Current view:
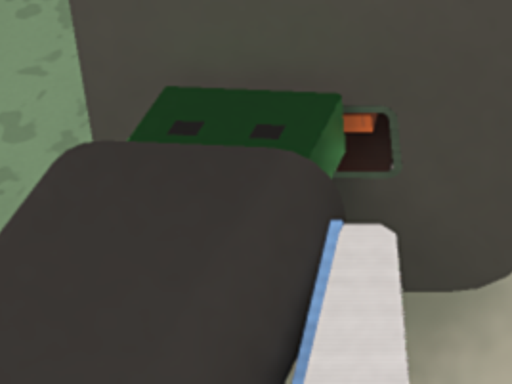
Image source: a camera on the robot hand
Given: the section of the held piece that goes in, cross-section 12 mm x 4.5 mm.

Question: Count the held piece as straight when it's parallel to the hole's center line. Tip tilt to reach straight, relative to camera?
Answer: 6.7° toward the camera.
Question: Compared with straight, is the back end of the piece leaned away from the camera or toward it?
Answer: Toward the camera
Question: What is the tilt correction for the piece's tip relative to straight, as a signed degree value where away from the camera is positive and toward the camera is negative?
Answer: -6.7°
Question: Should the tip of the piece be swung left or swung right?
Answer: It should be swung left.
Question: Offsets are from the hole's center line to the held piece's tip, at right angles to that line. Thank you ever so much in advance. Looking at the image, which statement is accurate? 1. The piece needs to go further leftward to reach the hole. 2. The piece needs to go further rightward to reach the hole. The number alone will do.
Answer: 2
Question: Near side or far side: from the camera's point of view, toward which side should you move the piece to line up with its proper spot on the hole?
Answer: Far side
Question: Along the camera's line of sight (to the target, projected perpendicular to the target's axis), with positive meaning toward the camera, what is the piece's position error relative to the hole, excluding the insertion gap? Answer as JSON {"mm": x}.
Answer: {"mm": 2}
